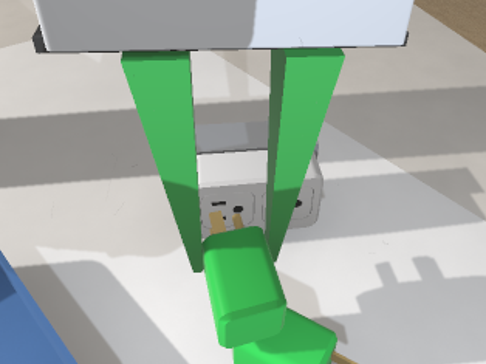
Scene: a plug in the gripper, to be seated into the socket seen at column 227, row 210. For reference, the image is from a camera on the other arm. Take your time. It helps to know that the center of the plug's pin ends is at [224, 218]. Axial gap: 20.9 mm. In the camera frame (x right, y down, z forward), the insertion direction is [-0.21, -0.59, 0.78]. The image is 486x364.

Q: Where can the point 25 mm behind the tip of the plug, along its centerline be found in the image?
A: [235, 258]
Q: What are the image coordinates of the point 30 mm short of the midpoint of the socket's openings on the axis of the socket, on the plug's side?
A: [232, 252]
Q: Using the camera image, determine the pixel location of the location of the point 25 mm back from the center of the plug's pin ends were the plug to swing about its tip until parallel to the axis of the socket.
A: [228, 257]
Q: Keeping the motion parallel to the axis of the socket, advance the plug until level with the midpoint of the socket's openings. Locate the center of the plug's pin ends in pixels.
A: [222, 189]
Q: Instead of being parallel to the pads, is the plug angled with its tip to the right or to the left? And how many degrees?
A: 7.5° left
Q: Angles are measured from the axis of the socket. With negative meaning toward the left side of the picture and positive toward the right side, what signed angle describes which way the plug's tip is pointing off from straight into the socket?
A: -7.4°
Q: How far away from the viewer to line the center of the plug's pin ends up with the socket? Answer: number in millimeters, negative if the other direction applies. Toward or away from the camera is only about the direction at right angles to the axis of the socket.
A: 17.5
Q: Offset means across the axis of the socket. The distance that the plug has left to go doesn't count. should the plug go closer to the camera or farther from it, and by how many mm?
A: farther from the camera, 17.5 mm
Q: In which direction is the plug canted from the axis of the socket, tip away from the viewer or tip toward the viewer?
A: Toward
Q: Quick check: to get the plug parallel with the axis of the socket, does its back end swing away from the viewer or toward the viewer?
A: Toward
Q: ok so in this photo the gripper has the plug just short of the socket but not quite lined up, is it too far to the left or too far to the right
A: too far to the left
